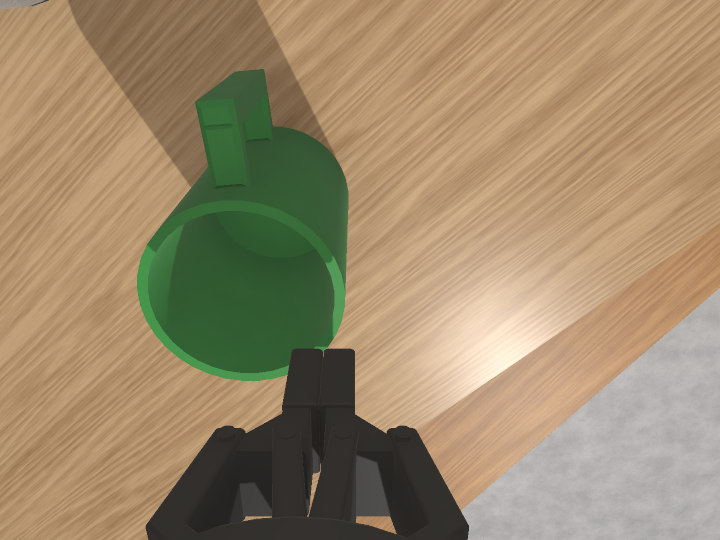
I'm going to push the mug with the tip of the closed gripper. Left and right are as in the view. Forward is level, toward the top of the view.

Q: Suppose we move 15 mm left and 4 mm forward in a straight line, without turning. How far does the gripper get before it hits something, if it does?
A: All the way
